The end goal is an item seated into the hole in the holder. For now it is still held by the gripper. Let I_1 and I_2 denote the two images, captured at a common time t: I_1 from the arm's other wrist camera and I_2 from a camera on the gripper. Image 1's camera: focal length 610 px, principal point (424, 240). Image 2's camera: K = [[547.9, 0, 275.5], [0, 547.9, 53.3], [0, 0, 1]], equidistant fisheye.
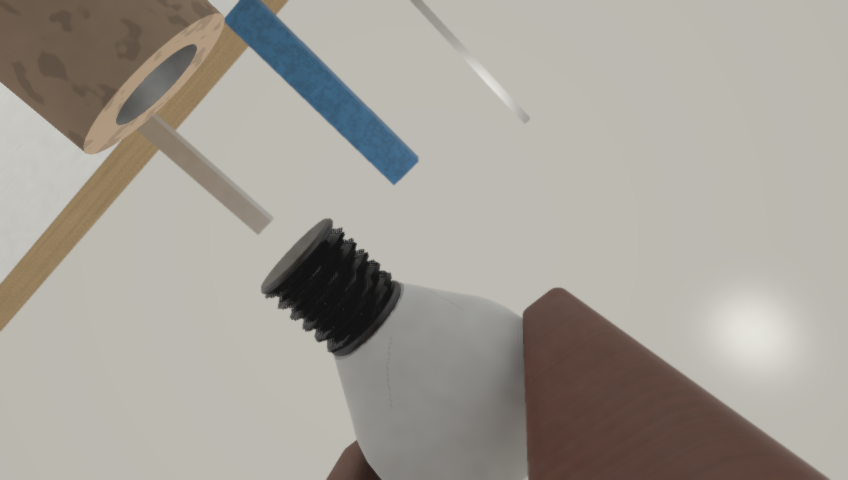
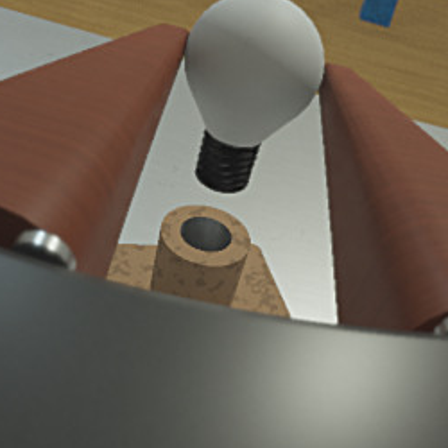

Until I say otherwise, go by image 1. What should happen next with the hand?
Move the item 4.8 mm up in the image and 10.2 mm away from the camera. Then slide it straight in.
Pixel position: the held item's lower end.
(294, 252)
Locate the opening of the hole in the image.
(157, 85)
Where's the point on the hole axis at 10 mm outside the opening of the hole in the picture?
(214, 135)
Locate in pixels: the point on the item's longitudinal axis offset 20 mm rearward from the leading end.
(398, 346)
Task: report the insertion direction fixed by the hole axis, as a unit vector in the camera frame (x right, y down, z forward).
[-0.70, -0.67, -0.25]
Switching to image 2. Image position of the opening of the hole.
(206, 233)
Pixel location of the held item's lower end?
(221, 177)
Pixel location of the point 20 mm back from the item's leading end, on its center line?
(240, 108)
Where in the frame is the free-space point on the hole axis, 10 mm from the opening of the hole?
(212, 207)
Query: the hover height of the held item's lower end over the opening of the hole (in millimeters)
28.6
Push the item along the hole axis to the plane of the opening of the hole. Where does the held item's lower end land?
(200, 259)
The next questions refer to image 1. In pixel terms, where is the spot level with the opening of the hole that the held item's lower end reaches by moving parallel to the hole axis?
(117, 98)
